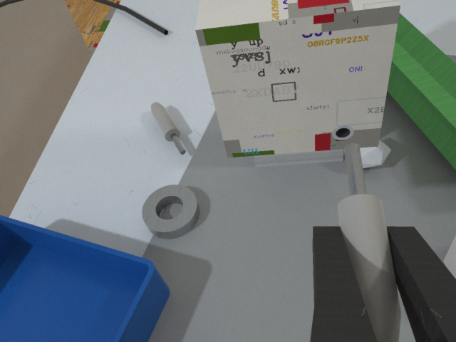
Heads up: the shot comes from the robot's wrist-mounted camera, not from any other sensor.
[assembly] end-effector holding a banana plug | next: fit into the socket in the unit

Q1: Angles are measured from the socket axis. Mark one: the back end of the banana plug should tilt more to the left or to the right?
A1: right
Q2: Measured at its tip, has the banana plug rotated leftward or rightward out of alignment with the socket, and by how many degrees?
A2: Rightward, 2°
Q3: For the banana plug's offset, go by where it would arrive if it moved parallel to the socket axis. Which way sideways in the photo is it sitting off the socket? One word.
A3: right
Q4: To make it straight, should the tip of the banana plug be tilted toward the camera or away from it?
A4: The tip should be tilted 3° away from the camera.
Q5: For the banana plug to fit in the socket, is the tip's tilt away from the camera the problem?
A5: No
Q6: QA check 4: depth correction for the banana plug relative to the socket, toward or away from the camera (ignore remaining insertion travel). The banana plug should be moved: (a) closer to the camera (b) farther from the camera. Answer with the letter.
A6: b
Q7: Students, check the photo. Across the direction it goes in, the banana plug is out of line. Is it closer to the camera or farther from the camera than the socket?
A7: Closer
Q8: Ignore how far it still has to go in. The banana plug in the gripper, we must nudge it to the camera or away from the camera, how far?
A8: Away from the camera, 13 mm.
